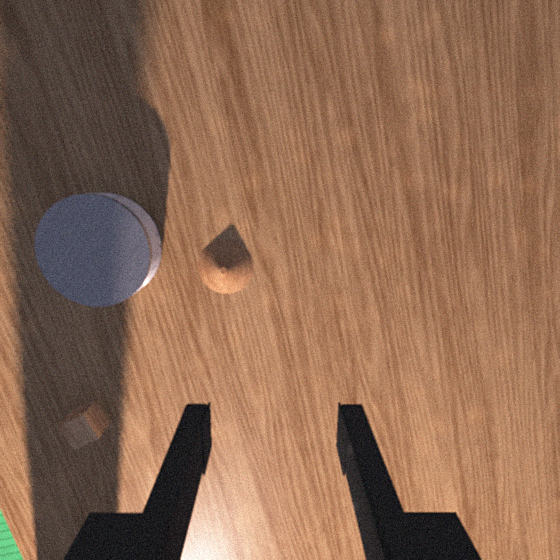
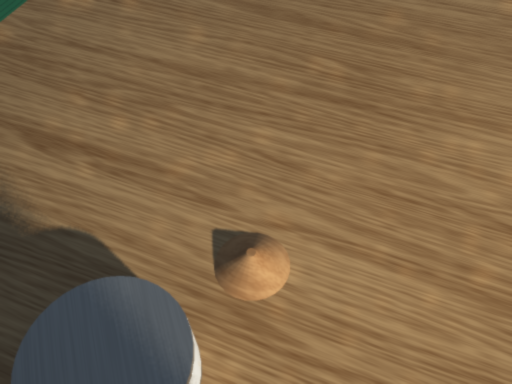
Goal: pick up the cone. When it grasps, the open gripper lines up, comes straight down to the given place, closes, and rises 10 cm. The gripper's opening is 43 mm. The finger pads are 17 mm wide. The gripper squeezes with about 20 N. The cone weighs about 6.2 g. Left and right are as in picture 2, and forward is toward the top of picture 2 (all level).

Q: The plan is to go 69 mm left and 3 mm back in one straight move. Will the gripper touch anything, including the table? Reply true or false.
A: false
